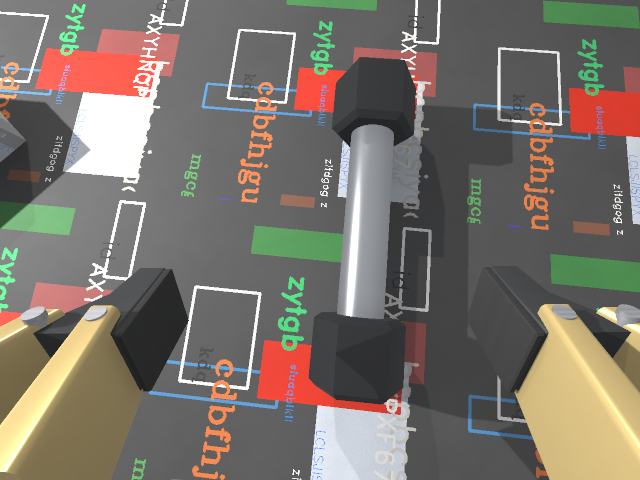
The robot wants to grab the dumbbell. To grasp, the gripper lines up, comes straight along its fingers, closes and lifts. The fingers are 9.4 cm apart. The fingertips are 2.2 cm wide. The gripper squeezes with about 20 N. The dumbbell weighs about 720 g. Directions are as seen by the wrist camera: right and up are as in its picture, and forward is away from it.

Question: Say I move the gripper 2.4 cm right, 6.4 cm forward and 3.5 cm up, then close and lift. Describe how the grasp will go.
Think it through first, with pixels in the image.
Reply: Open fingertips: (281, 207) and (456, 206)
Their height above the table: 2.3 cm
Way in: clear.
The fingers overlap it by 2.1 cm from their tips.
Width at the pads: 2.4 cm
Once gripped, the pads press on it about 10° from head-on.
Weight: about 720 g
Center of mass: (366, 221)
The pads can hold that.
Answer: It's held firmly, and lifts cleanly.
